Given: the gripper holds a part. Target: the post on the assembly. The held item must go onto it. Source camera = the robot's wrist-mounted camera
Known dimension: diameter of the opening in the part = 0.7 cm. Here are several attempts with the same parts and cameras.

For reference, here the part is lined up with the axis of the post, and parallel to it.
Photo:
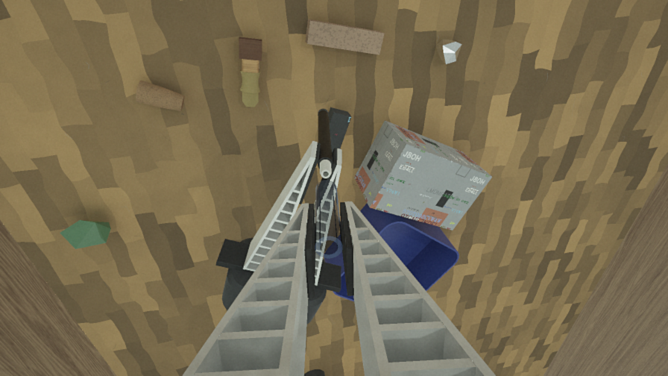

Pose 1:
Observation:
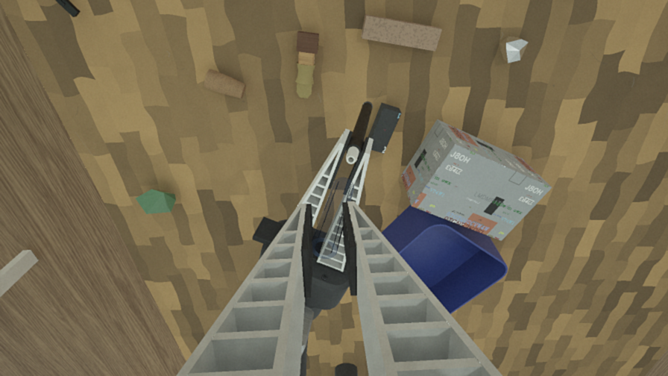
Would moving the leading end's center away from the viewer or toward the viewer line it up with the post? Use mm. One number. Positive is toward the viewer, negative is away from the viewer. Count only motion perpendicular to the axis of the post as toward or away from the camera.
+2
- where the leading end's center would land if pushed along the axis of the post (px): (350, 163)

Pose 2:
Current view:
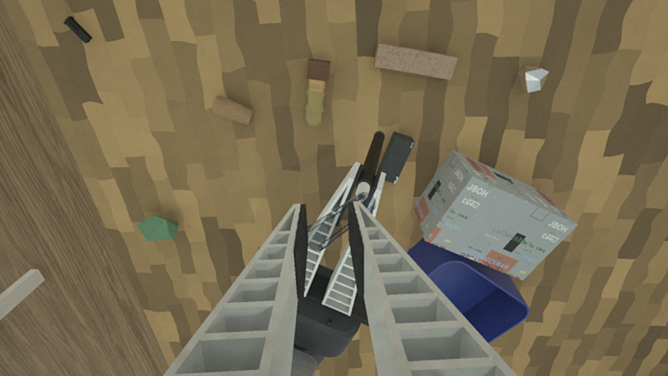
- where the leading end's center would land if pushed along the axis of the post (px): (367, 198)

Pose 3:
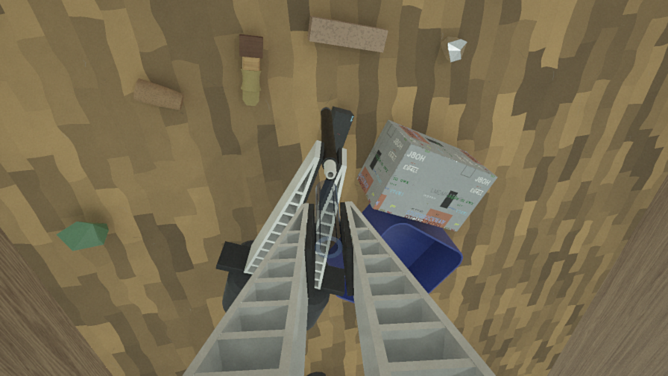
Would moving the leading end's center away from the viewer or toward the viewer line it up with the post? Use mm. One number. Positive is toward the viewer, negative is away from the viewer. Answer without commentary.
+3
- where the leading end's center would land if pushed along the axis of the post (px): (325, 180)

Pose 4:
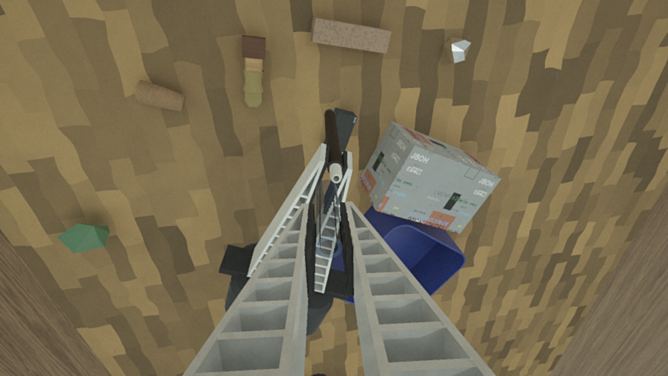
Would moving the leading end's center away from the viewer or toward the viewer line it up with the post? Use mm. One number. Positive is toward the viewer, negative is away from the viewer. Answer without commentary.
+2
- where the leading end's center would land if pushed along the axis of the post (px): (326, 183)

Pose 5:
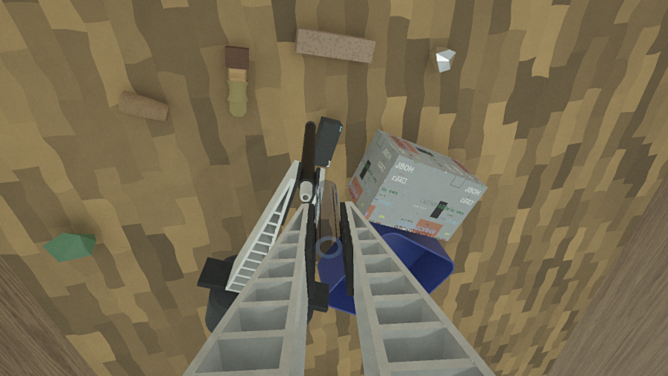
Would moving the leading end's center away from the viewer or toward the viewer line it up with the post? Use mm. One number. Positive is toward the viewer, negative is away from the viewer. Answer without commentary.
-7
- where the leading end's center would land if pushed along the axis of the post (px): (326, 186)

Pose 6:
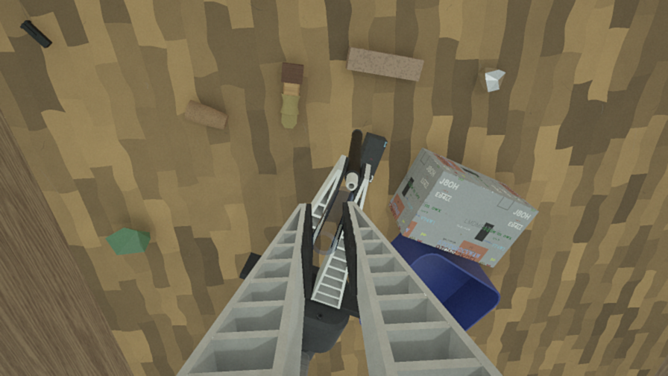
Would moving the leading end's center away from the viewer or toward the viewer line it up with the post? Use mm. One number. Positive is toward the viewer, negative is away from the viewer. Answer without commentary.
+1
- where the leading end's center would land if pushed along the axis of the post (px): (344, 187)

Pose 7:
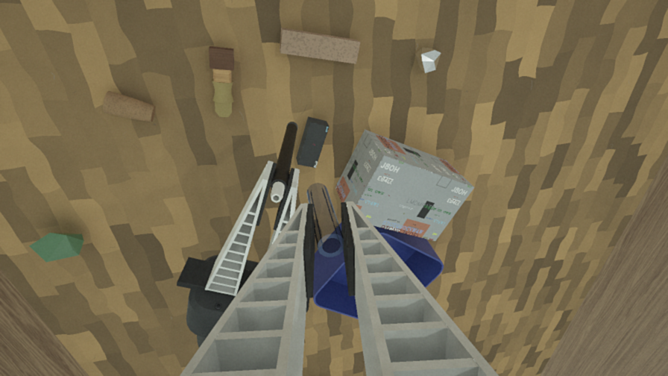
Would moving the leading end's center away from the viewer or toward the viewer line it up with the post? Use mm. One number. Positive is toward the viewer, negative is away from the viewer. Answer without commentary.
-9
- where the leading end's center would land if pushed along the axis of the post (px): (317, 188)
